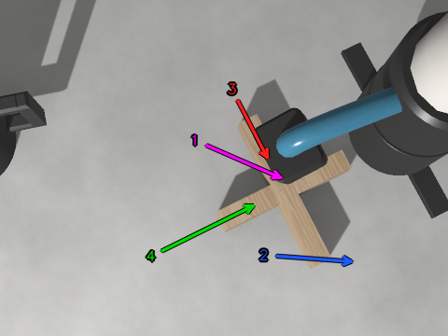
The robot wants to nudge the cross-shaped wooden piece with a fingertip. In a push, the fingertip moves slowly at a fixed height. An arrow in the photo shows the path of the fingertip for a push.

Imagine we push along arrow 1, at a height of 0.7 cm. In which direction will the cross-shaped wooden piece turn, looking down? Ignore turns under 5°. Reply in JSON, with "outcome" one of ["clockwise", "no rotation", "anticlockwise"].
{"outcome": "clockwise"}

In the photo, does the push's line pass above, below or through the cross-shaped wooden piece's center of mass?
Above it

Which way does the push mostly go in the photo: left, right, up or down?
right
